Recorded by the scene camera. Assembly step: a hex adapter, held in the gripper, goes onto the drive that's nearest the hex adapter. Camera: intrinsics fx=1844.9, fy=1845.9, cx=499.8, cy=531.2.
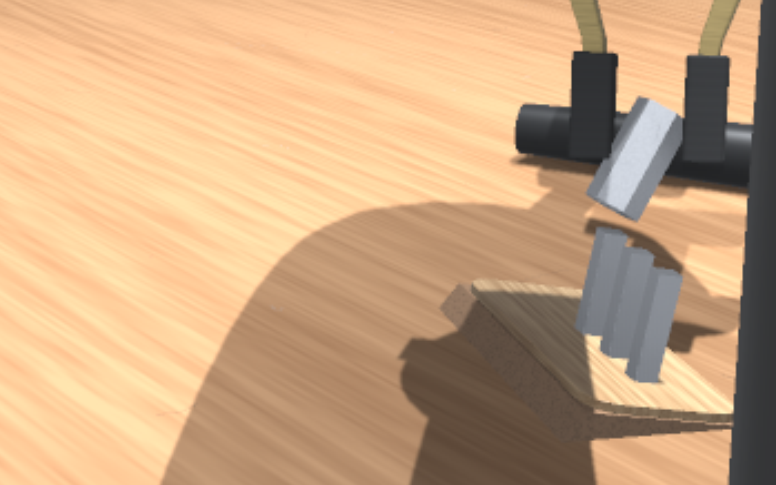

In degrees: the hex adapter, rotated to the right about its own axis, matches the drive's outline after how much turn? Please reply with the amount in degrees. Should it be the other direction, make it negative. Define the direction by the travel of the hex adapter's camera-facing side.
1
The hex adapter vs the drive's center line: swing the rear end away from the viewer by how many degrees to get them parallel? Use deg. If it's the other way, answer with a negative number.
-15
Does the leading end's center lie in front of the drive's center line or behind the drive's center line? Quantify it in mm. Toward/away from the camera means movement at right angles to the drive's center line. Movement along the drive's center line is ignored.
Can't tell exactly from this view: somewhere between 2.0 mm behind and 14.0 mm behind. I'd look again from closer, or from another side.
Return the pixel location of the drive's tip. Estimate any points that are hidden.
[612, 231]
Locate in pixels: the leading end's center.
[611, 208]
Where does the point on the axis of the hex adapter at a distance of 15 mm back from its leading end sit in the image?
[639, 155]
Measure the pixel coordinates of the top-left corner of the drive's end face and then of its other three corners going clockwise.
[596, 226], [619, 229], [628, 236], [605, 233]
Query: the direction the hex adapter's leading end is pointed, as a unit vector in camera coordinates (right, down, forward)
[-0.48, 0.87, 0.12]
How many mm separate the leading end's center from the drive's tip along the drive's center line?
4.7 mm
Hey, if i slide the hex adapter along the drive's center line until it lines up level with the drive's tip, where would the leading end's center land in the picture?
[607, 226]
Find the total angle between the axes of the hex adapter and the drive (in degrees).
22
